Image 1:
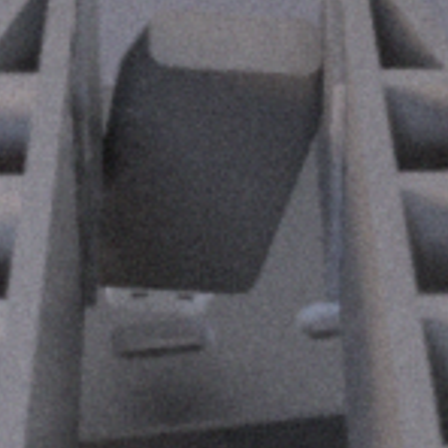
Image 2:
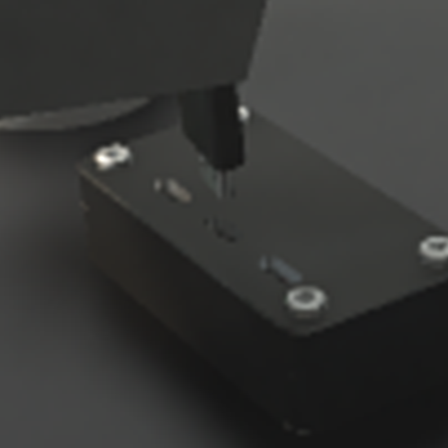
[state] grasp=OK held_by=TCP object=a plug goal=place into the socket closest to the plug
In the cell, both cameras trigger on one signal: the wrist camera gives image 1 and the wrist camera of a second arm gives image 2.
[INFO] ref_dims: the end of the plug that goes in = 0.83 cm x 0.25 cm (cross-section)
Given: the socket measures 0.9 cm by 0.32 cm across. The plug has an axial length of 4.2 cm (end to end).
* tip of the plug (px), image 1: [157, 297]
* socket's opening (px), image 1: [160, 338]
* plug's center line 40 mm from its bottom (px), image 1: [231, 54]
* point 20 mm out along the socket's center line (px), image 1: [154, 215]
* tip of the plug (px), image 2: [219, 186]
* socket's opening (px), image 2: [223, 228]
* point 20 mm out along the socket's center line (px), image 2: [212, 106]
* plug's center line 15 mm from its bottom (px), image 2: [208, 102]
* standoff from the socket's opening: 7.1 mm
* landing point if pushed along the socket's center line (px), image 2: [223, 228]
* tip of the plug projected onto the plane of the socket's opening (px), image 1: [159, 339]
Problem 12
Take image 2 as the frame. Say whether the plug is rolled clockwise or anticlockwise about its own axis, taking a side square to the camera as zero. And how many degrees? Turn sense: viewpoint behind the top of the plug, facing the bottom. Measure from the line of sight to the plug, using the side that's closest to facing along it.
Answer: Unclear from this view: probably between 15° anticlockwise and 53° anticlockwise. I'd look again from closer, or from another side.
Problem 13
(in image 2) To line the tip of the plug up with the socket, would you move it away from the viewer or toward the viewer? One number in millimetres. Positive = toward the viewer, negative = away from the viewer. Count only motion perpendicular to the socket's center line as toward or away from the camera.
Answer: 0.1
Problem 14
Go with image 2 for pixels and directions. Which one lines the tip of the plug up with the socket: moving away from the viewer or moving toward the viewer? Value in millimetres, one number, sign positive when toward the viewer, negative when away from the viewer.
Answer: 0.1
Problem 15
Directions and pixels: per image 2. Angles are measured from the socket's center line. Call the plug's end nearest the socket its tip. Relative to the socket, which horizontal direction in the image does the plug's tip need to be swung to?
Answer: Left
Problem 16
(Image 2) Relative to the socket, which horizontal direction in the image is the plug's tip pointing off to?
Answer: Right
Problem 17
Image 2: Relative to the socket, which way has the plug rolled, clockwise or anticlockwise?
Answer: clockwise
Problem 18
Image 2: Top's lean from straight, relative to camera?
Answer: 10° toward the camera.
